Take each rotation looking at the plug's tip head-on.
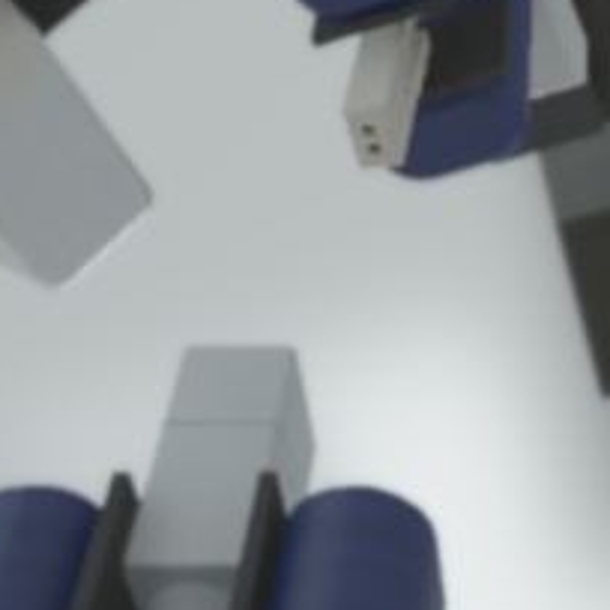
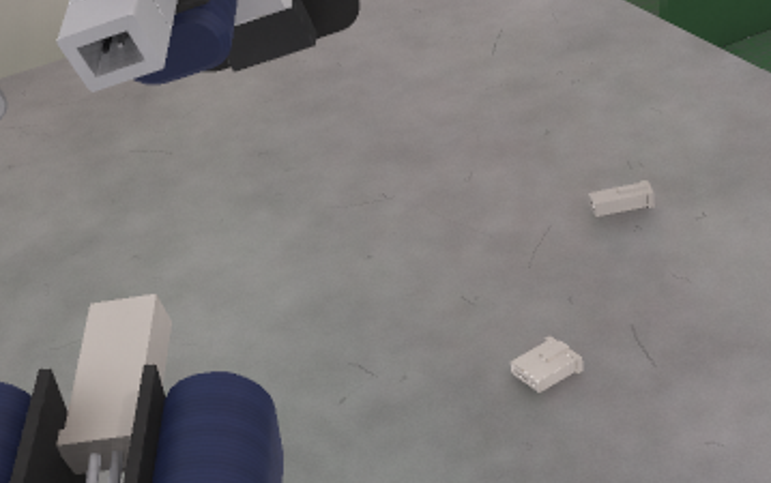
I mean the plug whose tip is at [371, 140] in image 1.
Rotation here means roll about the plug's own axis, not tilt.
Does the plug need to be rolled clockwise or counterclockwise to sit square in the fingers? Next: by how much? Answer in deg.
counterclockwise, 9.8 degrees
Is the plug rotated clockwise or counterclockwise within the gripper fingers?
clockwise
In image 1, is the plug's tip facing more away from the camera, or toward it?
toward
